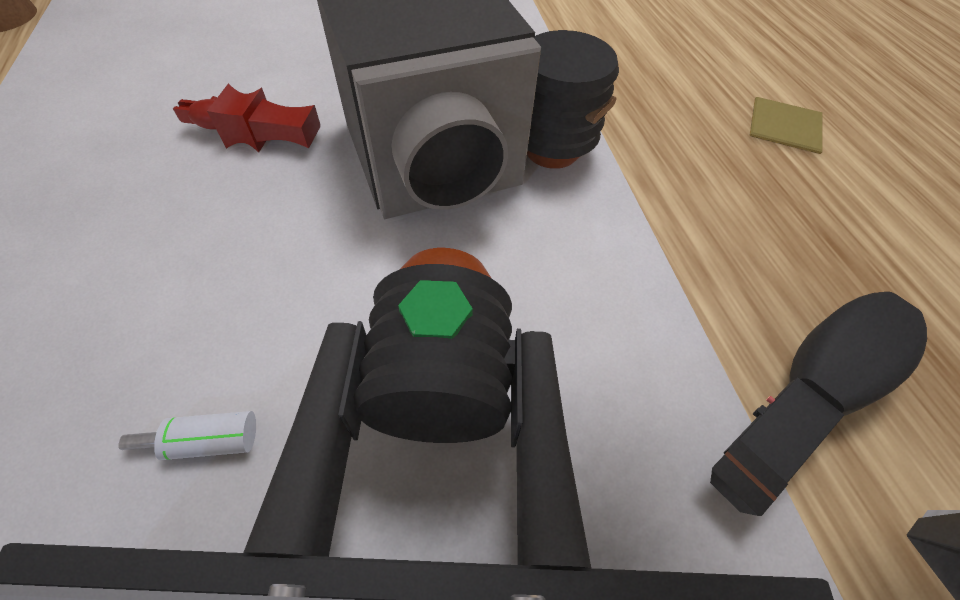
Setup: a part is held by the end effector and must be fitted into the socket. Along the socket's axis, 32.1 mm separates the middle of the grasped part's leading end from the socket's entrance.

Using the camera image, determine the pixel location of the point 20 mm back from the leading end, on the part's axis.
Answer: [439, 344]

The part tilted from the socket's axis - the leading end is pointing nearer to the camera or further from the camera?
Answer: Further

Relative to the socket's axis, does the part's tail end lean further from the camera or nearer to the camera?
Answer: Nearer

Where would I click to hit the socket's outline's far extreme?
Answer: [469, 199]

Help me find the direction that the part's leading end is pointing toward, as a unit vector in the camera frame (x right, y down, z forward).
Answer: [0.04, -0.83, 0.56]

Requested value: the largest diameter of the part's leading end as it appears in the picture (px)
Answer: 81

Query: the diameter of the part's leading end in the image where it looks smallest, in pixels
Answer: 48

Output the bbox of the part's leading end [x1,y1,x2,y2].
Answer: [405, 247, 486, 296]

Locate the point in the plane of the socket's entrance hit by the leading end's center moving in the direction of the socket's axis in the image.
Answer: [409, 188]

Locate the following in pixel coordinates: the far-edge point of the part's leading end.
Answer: [456, 296]

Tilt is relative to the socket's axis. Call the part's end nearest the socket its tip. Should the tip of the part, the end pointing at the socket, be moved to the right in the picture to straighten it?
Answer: No

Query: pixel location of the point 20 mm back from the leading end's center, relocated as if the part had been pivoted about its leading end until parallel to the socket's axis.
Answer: [474, 340]

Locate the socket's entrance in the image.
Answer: [457, 168]

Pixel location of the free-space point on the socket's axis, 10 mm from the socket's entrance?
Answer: [469, 191]

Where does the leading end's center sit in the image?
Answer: [446, 273]

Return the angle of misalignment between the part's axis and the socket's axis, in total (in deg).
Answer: 23
